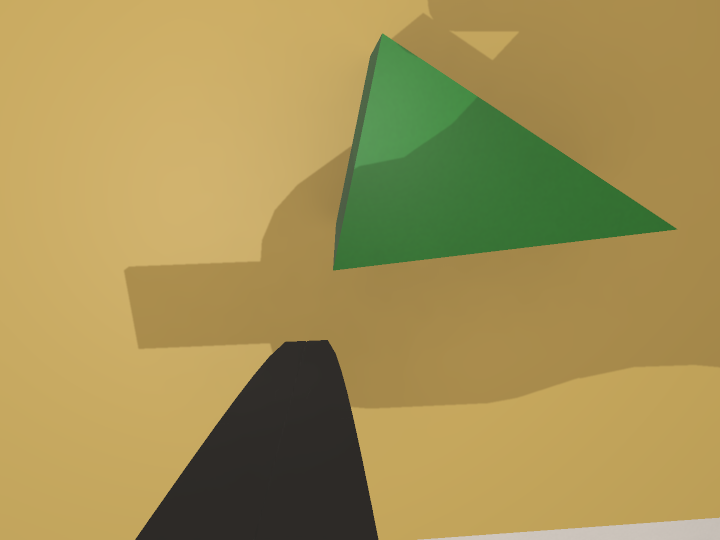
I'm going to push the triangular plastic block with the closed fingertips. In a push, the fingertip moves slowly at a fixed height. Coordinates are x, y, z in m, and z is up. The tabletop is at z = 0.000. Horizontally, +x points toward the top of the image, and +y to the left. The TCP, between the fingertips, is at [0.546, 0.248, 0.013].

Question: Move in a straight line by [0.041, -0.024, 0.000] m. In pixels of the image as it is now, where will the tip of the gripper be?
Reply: [426, 189]

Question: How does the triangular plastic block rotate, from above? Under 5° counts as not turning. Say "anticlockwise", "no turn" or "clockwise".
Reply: clockwise

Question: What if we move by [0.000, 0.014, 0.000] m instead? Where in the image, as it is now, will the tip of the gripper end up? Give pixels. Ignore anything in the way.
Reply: [245, 374]

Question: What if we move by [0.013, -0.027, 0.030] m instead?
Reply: [465, 393]
